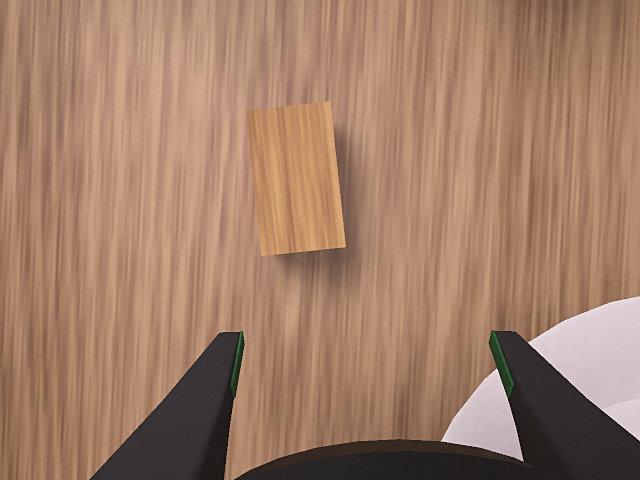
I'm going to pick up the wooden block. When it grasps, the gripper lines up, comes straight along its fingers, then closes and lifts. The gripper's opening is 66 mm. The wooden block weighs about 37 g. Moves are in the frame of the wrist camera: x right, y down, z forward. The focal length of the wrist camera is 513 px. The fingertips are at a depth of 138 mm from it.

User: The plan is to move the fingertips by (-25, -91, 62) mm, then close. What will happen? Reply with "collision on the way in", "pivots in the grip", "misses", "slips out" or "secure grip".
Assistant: misses

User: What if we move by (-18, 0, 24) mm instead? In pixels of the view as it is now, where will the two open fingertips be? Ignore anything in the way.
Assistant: (197, 322) and (406, 321)

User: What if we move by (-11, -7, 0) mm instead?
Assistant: (202, 309) and (448, 308)

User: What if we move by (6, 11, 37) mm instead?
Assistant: (278, 349) and (472, 349)

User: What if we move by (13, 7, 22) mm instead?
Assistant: (296, 346) and (509, 346)
